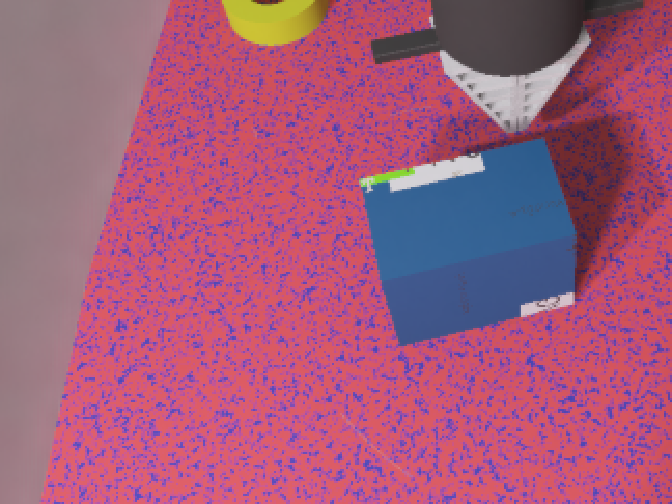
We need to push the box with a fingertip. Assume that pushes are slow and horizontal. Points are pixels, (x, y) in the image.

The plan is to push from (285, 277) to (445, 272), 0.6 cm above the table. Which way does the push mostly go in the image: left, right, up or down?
right

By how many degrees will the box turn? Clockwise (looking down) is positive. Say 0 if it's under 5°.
0
